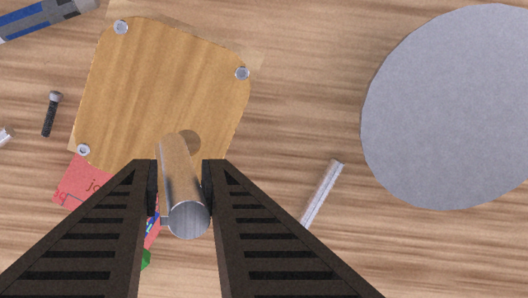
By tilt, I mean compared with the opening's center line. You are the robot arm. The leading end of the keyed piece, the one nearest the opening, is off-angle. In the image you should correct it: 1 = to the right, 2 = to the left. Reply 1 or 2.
1
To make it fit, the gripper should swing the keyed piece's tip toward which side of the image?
Right
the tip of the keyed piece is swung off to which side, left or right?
left
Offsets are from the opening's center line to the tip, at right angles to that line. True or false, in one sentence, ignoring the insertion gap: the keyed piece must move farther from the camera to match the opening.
True, it must move farther from the camera.
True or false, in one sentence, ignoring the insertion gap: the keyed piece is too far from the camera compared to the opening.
False, it is not too far from the camera.
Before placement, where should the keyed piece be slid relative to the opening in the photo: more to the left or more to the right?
It should be slid more to the right.
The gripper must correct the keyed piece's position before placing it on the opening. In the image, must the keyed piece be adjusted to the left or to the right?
To the right
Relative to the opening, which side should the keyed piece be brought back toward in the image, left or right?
Right
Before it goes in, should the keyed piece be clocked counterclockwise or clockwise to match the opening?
clockwise
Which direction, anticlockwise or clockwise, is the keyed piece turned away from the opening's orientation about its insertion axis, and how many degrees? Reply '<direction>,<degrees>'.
anticlockwise,20
